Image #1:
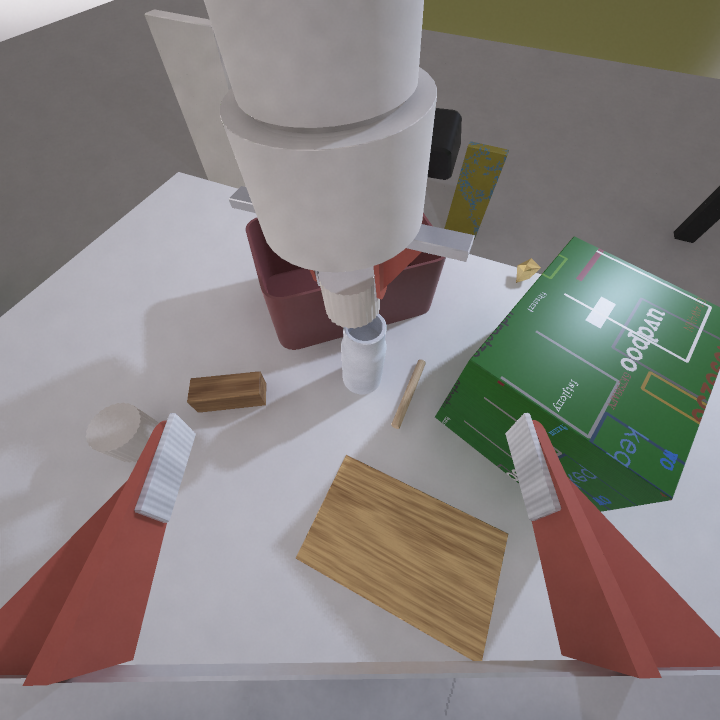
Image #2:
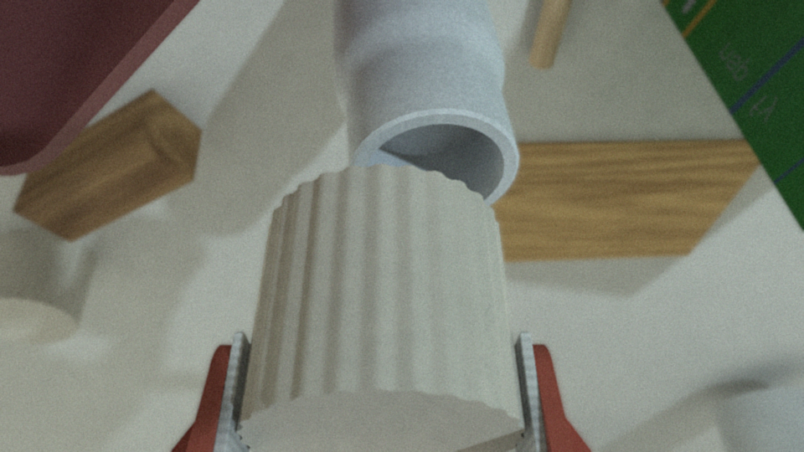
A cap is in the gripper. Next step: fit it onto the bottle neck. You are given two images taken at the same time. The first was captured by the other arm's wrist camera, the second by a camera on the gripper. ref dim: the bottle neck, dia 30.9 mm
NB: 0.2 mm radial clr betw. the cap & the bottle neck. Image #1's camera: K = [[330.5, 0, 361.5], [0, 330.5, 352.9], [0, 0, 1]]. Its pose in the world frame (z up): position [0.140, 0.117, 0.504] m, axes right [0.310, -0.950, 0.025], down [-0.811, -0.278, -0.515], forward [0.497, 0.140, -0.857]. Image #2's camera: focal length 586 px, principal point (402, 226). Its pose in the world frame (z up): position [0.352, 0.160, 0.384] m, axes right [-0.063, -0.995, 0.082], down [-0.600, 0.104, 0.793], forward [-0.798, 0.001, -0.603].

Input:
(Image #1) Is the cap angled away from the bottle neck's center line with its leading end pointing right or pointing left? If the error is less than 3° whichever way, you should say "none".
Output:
Right
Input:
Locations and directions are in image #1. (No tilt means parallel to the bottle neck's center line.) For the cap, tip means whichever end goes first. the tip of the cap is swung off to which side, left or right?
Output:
right
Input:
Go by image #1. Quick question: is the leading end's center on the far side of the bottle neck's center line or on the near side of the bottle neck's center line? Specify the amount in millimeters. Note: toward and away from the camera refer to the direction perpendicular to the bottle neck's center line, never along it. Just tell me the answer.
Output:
5.3 mm to the far side
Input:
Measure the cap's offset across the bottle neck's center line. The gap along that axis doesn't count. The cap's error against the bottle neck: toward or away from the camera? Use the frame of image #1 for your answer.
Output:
Away
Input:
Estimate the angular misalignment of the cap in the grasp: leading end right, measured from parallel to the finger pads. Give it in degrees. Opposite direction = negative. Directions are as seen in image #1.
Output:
0
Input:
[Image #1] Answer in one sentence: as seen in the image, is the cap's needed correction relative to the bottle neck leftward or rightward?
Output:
Its needed correction is rightward.
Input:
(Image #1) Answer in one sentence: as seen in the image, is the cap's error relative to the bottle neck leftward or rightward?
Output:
Its error is leftward.
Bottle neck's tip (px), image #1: (364, 325)
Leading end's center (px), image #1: (352, 306)
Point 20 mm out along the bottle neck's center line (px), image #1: (365, 308)
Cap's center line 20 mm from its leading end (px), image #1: (350, 285)
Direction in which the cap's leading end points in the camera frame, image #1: [0.05, 0.52, 0.85]
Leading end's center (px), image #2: (384, 240)
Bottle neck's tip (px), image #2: (434, 176)
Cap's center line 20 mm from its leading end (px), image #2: (383, 356)
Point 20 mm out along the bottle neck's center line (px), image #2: (448, 268)
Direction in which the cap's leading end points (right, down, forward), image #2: [-0.01, -0.81, 0.59]
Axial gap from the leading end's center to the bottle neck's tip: 14.9 mm
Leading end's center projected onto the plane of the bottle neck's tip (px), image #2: (379, 172)
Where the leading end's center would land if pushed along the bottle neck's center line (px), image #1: (352, 319)
